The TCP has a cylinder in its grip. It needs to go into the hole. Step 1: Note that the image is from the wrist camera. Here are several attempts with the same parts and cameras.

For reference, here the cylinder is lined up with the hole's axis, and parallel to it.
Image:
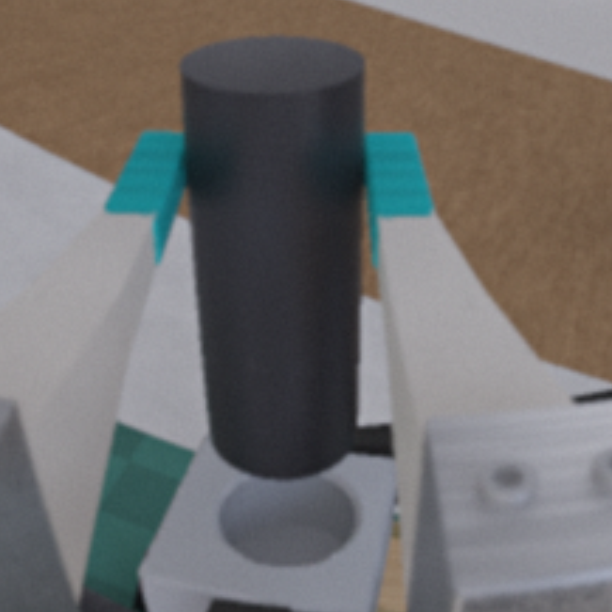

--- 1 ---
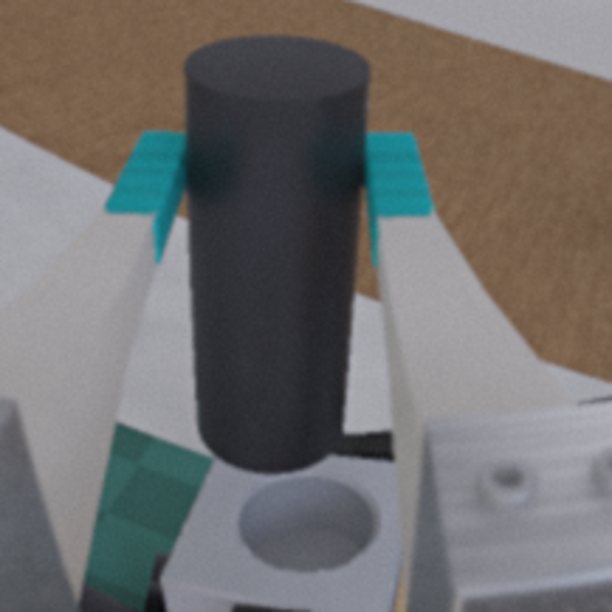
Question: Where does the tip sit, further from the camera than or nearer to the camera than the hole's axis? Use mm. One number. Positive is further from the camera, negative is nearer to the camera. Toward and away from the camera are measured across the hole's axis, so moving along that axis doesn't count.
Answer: +2
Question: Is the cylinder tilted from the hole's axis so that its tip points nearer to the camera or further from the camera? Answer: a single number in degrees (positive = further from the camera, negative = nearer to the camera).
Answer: +2
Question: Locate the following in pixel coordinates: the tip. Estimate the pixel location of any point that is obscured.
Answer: (270, 422)

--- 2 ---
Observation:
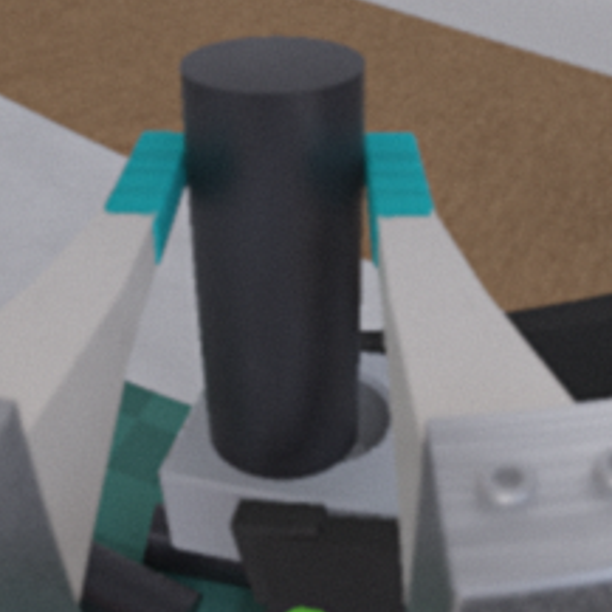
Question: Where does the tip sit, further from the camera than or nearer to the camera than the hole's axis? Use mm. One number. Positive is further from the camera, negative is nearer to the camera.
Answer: -6
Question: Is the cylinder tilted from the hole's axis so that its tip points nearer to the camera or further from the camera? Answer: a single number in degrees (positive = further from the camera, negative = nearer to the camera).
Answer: 0
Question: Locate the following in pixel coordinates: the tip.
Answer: (283, 428)

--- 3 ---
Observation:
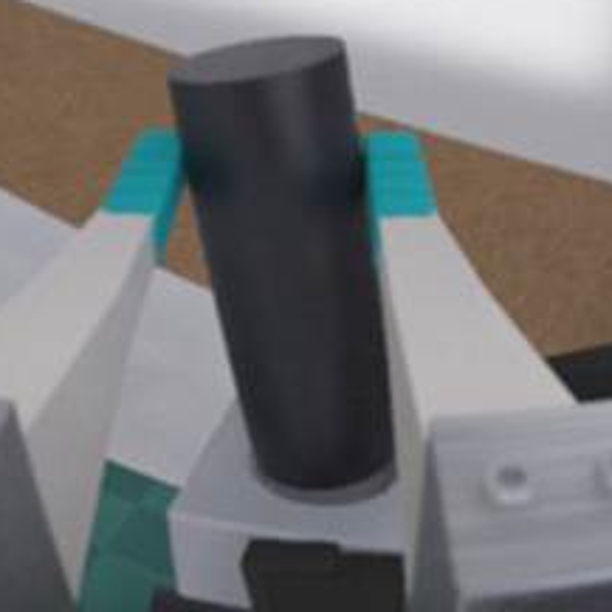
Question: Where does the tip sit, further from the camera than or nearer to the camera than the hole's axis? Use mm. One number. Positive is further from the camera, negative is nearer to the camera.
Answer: -4
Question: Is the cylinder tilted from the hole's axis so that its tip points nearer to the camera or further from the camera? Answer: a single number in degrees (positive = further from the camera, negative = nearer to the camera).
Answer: +3
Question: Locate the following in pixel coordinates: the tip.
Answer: (328, 440)

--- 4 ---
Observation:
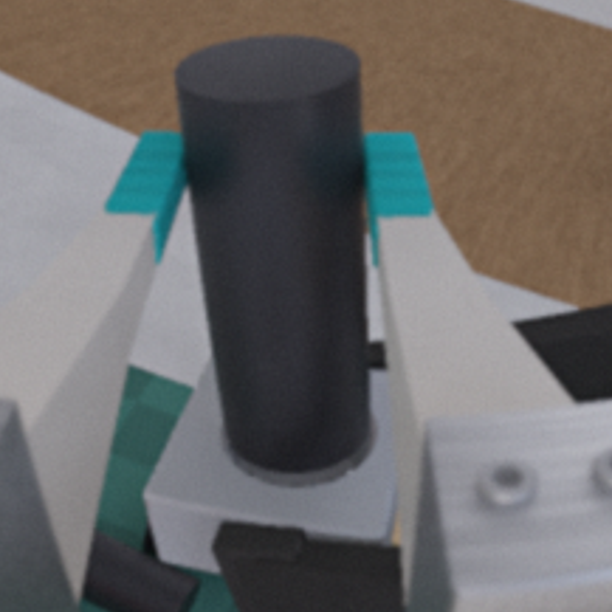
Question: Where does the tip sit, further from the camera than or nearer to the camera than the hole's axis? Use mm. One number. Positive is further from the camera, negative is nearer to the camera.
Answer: -3
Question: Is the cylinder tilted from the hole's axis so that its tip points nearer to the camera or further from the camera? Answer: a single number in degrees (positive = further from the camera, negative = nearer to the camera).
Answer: -1
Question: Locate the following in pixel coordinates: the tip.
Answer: (297, 420)

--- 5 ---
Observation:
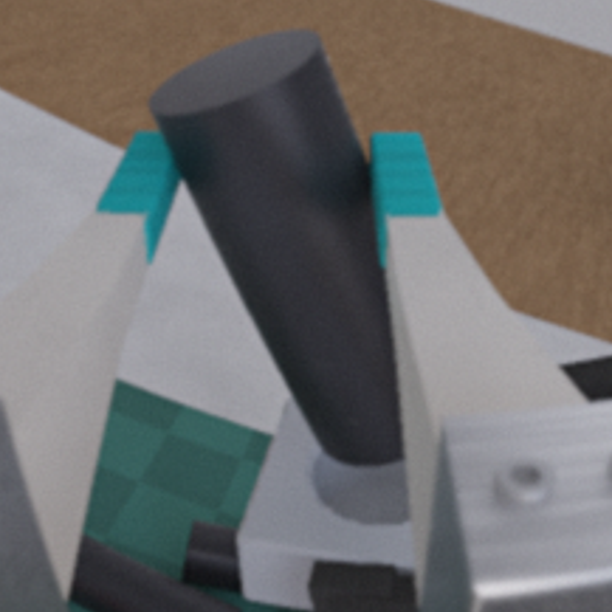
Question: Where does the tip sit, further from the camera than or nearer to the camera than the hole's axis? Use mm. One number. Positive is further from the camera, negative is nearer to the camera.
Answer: -4
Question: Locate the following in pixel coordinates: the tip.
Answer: (385, 411)

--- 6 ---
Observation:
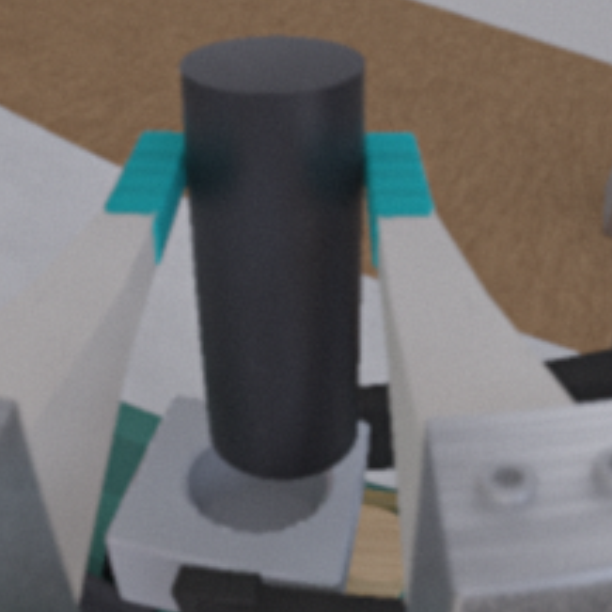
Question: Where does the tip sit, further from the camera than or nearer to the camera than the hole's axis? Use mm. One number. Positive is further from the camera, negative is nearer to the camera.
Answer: -2
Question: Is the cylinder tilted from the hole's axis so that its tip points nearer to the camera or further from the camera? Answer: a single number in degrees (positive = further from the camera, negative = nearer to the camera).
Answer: -2
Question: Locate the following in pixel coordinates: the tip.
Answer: (283, 428)

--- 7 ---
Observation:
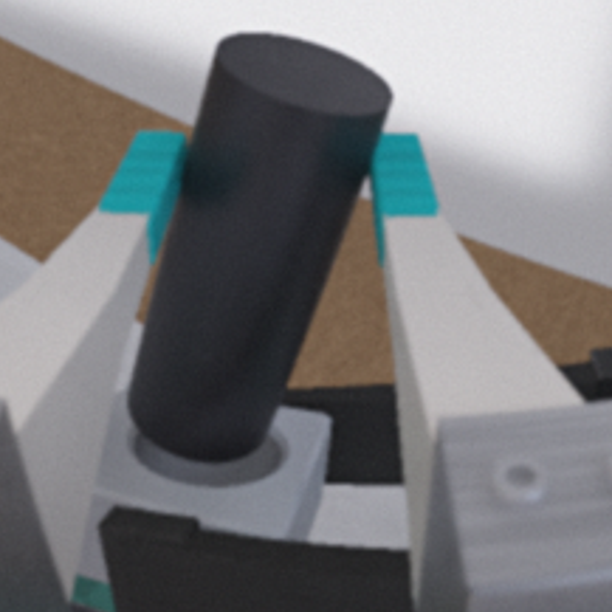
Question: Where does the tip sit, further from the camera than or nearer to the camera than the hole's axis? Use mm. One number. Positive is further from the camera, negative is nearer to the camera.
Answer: +3
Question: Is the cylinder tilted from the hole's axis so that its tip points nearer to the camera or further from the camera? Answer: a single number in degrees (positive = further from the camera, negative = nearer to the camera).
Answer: +17
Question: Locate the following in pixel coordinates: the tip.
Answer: (199, 408)
